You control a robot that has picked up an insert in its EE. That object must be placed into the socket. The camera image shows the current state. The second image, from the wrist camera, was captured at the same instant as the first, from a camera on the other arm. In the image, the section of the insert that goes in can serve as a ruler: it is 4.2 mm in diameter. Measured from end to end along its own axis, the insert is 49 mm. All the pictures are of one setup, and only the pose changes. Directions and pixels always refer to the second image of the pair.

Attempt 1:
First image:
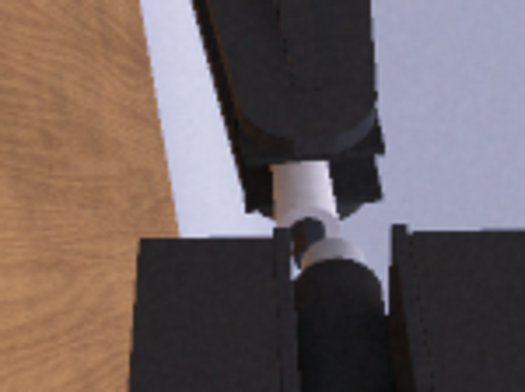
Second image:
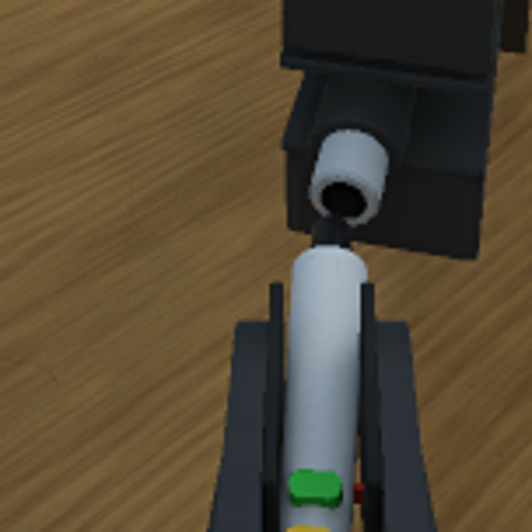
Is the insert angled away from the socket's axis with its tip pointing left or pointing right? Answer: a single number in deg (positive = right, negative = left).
-9
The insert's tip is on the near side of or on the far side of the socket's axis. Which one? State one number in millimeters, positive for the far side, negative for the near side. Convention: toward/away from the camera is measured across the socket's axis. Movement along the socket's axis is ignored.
2
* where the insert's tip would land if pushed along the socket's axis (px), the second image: (335,216)

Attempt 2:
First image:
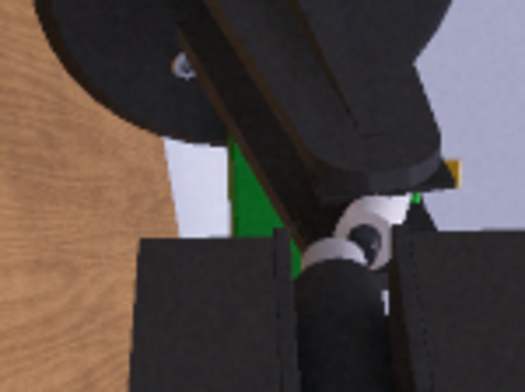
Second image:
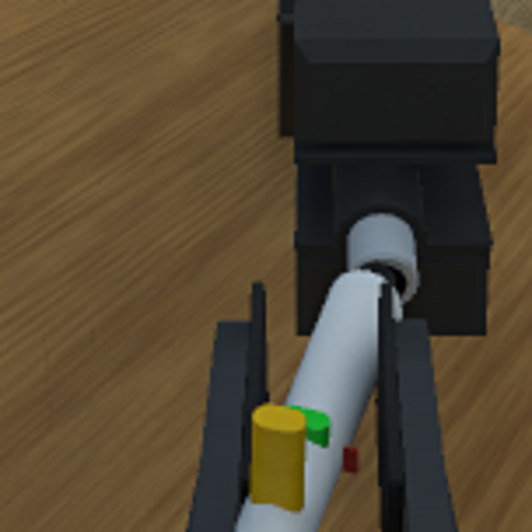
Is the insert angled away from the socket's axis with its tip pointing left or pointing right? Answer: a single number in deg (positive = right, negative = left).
14
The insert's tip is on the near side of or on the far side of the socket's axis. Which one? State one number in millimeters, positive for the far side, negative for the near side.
-3
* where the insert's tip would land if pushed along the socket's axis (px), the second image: (374,260)

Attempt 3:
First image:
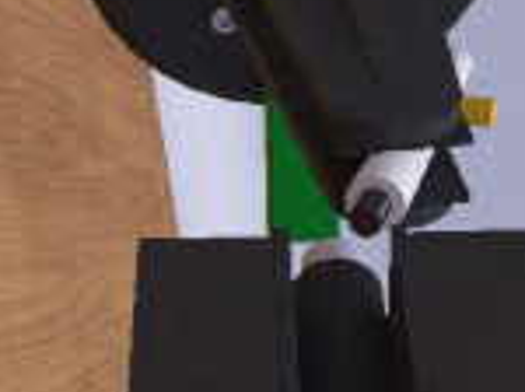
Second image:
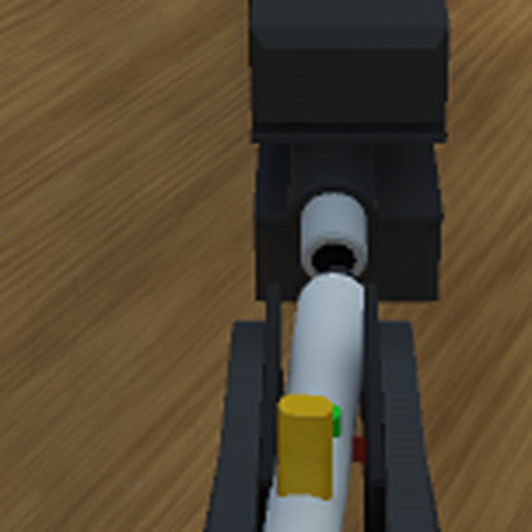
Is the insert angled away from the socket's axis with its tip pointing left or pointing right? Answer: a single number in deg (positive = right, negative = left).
5
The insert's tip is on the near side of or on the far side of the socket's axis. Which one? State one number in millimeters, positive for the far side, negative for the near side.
-4
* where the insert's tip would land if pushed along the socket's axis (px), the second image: (337,231)

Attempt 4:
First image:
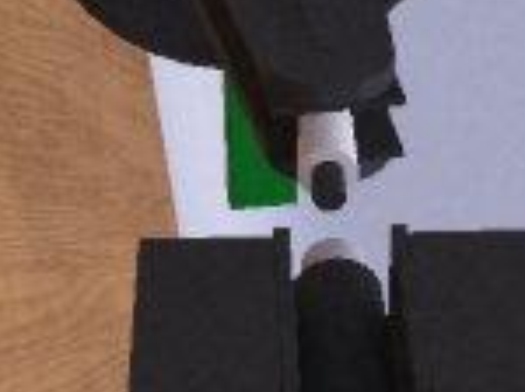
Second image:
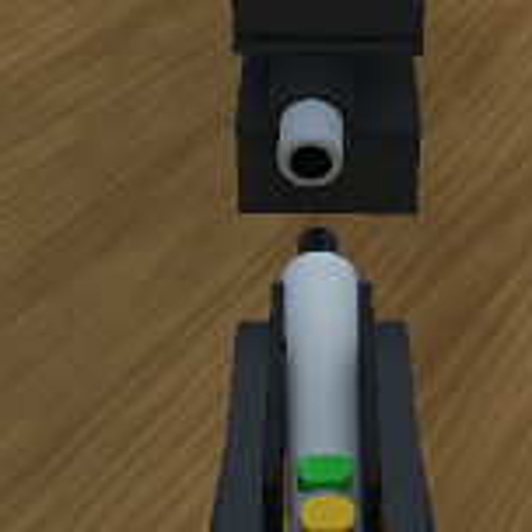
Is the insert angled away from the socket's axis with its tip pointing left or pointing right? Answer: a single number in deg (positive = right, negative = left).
-2
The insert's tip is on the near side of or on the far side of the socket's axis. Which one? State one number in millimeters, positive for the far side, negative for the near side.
0
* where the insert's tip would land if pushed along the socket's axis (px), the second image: (319,161)

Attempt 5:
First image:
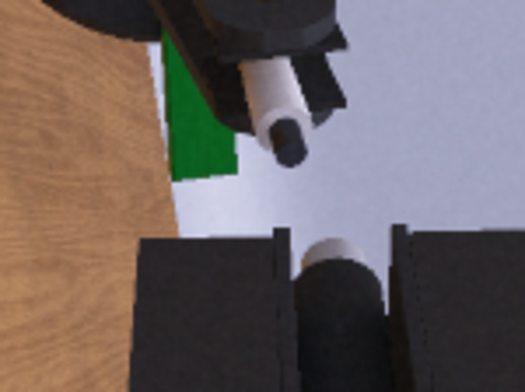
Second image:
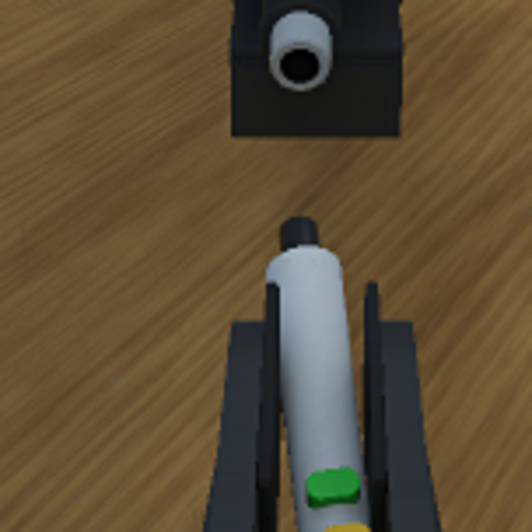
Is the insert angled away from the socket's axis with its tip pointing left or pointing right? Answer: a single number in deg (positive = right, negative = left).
-7
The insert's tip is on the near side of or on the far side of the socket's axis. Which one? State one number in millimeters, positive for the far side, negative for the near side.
4
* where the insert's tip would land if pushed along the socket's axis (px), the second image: (301,93)
